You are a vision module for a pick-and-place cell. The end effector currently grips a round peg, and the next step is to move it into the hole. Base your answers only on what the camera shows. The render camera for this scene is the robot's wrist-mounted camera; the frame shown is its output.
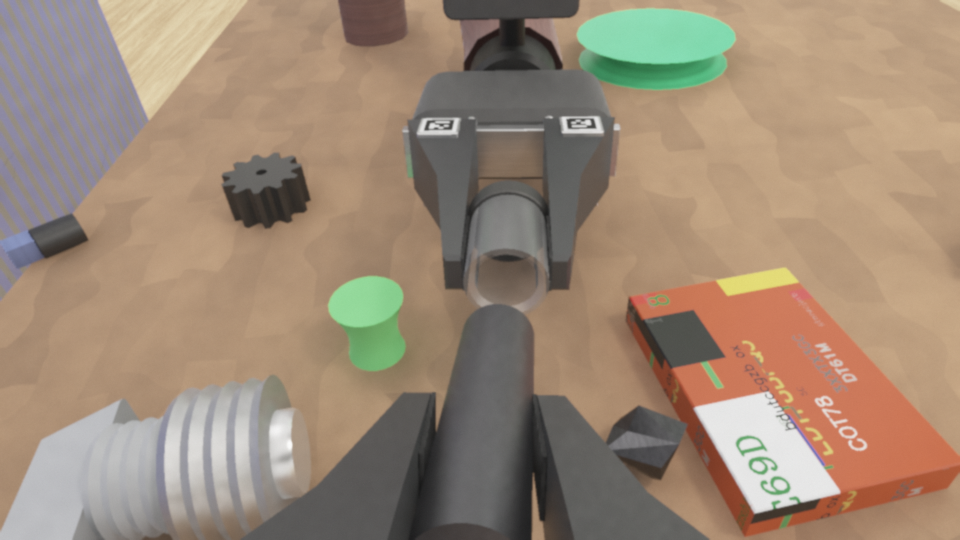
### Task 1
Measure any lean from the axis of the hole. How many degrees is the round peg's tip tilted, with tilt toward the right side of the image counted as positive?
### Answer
2°
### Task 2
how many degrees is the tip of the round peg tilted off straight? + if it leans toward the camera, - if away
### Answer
-15°
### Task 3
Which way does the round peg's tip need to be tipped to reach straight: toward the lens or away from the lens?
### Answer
Toward the lens, by 15°.
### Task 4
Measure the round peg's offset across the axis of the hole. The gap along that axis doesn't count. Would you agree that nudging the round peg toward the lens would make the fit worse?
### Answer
Yes
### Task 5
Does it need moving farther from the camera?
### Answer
Yes.
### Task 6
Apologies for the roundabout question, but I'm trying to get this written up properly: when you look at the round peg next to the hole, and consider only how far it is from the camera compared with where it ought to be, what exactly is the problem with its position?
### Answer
It's too close to the camera
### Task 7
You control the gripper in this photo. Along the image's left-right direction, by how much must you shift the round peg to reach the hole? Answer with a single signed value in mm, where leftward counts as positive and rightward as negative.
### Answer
-1.8 mm
